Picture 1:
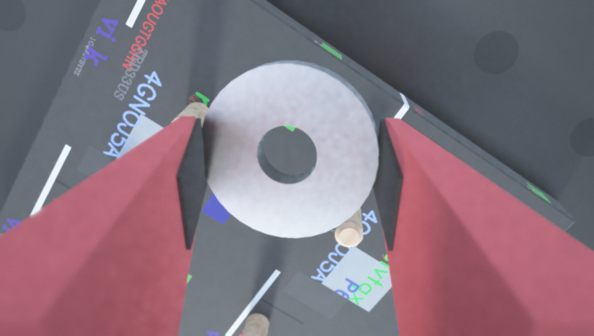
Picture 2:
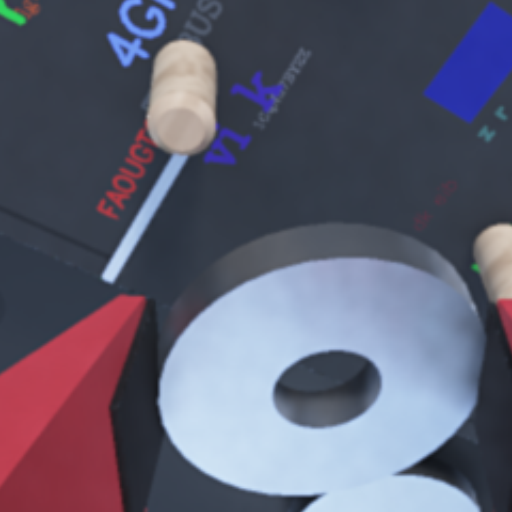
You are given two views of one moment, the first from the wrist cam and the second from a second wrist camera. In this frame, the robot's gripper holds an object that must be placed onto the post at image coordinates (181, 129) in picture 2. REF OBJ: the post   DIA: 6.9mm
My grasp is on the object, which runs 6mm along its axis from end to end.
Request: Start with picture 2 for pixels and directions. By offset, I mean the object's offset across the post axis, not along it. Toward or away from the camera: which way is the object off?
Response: Away from the camera
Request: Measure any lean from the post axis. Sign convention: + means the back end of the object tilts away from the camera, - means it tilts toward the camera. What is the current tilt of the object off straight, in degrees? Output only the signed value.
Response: +4
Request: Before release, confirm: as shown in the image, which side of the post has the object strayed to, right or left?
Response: Right
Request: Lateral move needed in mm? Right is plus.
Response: -13.5 mm
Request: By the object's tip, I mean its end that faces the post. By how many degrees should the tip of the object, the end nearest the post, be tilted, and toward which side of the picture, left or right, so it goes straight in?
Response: 5° to the right
